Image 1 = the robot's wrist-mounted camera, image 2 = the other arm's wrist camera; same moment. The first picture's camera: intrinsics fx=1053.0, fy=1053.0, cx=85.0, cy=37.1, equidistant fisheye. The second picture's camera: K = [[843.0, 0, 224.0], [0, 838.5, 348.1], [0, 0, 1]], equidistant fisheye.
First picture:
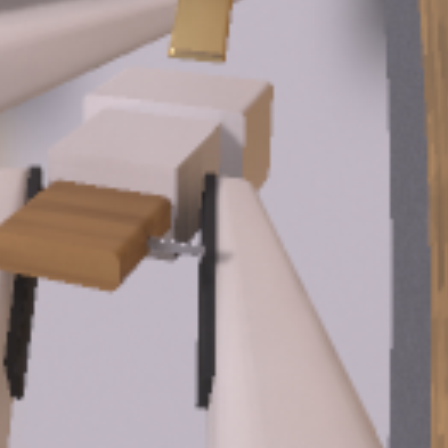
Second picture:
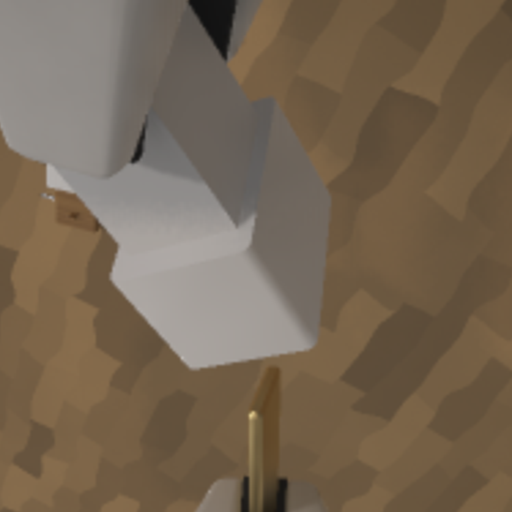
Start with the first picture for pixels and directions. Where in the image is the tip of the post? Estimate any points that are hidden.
x=196, y=57
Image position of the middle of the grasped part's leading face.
x=197, y=122
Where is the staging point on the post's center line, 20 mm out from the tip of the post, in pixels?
x=179, y=158
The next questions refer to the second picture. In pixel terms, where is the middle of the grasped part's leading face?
x=263, y=279
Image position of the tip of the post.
x=264, y=388
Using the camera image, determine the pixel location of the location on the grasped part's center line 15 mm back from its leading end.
x=188, y=173
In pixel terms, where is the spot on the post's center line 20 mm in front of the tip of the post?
x=264, y=238
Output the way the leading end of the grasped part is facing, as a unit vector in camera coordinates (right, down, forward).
[0.46, 0.56, 0.69]
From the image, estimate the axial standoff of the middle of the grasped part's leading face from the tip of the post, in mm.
13.8
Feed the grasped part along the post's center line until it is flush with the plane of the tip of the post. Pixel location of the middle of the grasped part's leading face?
x=263, y=377
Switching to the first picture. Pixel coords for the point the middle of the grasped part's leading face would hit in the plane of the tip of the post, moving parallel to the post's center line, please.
x=207, y=55
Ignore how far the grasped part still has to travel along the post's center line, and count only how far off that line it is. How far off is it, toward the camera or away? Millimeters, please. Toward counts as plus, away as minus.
+0.7 mm
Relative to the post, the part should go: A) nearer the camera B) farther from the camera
B
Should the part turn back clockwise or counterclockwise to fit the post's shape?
clockwise
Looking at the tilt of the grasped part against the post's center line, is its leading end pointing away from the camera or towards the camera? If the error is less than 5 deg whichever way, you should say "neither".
Away
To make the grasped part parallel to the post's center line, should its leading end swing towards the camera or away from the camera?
Towards
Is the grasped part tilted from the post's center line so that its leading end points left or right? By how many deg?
15 deg right
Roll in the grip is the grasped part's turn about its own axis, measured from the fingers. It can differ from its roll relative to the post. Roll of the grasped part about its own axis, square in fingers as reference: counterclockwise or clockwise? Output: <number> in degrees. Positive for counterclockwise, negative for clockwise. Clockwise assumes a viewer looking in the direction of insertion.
1
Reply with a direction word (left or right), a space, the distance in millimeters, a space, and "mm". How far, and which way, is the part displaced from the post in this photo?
right 1.5 mm
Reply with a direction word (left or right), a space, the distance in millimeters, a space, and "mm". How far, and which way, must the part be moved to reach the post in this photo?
left 1.5 mm
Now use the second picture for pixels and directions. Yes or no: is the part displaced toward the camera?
No
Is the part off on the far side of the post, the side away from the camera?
Yes
